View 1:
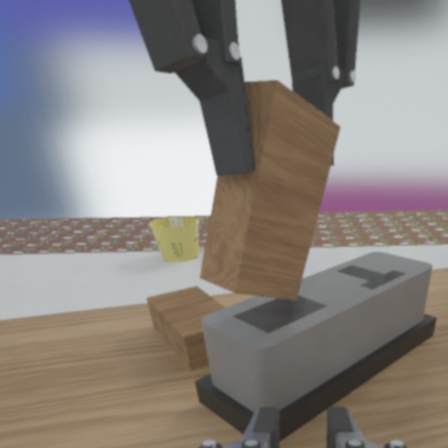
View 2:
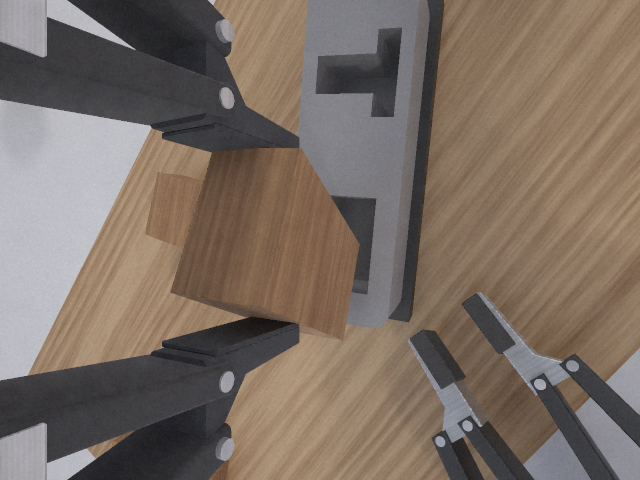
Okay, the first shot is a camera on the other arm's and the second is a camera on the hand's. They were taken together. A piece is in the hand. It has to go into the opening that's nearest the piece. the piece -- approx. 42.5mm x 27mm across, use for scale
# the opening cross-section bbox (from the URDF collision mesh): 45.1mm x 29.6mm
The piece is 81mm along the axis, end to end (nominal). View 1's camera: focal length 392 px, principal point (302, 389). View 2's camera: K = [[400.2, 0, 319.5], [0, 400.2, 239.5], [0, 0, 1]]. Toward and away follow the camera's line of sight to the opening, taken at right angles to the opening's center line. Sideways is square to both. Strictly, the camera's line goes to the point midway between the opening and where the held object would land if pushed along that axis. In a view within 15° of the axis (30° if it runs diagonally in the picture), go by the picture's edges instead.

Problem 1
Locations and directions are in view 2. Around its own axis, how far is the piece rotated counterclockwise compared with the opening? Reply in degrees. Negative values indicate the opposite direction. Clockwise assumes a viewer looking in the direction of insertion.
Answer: 0.8

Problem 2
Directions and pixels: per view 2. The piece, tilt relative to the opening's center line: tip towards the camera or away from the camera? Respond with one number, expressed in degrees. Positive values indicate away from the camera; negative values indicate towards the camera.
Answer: 10.7

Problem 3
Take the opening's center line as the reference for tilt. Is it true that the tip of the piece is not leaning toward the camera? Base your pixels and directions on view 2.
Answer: Yes

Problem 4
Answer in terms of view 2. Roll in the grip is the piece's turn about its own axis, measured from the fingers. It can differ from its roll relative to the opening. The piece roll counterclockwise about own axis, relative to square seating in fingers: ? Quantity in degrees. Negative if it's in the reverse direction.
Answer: -5.7

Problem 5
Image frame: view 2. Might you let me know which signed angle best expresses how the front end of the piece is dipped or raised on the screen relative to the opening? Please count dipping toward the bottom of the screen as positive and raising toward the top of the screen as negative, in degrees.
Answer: +19.6°

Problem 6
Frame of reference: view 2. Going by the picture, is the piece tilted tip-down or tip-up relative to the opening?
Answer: tip-down

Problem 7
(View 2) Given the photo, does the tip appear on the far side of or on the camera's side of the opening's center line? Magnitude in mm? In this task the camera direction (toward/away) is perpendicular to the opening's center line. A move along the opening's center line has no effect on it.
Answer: 10.1 mm to the far side

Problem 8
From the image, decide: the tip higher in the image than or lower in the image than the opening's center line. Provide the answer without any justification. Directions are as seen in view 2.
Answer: Lower

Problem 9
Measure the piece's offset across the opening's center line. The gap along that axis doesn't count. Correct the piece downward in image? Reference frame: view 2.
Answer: No
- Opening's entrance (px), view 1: (281, 310)
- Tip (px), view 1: (250, 290)
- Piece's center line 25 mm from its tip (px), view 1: (261, 238)
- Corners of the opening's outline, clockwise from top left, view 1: (232, 316), (291, 292), (328, 305), (268, 333)
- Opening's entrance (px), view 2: (341, 243)
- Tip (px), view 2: (322, 286)
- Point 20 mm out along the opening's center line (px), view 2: (327, 246)
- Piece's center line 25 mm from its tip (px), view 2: (304, 272)
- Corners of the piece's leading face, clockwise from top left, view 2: (303, 238), (359, 244), (343, 340), (284, 329)
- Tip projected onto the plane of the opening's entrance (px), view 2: (333, 280)
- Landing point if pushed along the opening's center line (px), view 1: (253, 320)

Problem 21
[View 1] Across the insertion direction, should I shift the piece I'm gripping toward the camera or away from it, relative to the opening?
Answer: I should shift it away from the camera.

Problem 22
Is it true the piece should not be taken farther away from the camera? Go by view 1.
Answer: No

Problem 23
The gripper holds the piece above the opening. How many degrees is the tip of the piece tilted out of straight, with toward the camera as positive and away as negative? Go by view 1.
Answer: +14.4°

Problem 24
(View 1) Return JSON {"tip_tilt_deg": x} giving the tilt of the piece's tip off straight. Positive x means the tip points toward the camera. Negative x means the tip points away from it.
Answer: {"tip_tilt_deg": 14.4}
